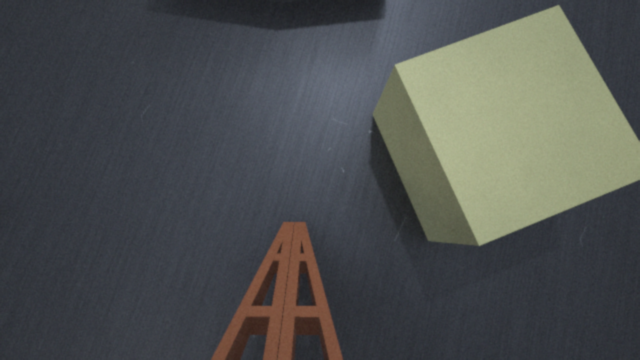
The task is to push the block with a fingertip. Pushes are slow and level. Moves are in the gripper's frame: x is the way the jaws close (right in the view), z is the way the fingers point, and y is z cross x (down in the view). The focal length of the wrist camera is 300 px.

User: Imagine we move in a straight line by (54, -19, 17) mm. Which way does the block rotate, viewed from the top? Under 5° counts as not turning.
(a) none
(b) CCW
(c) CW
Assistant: a

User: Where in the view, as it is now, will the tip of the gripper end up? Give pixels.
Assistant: (427, 163)

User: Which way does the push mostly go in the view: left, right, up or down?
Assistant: right

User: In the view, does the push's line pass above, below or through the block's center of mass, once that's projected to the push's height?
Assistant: Through it
